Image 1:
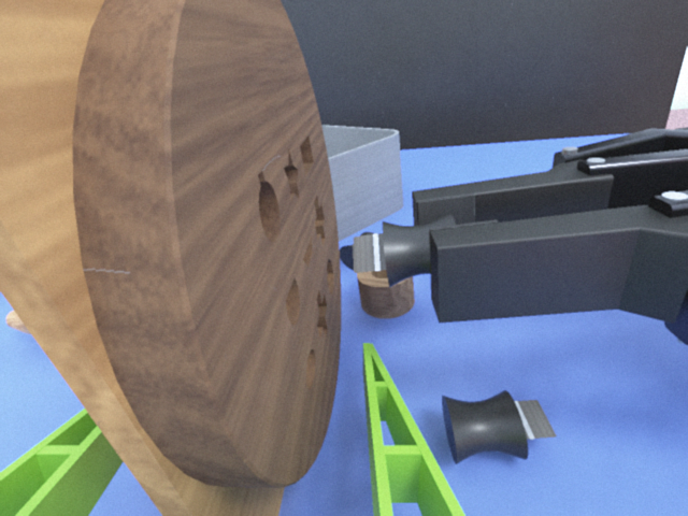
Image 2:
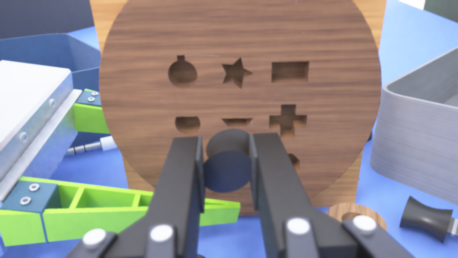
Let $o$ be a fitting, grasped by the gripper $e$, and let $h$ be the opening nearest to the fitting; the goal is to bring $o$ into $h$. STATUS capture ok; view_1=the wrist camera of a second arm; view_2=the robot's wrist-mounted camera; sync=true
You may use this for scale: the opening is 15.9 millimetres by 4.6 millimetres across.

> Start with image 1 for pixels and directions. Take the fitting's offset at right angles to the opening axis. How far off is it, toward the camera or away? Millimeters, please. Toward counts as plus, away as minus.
+1.7 mm
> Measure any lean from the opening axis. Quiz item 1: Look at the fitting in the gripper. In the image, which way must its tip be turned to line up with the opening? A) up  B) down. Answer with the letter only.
A
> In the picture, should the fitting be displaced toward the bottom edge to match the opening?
No
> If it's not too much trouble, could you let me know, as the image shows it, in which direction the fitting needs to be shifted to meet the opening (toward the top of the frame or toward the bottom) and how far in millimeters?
Toward the top of the frame, 2.4 mm
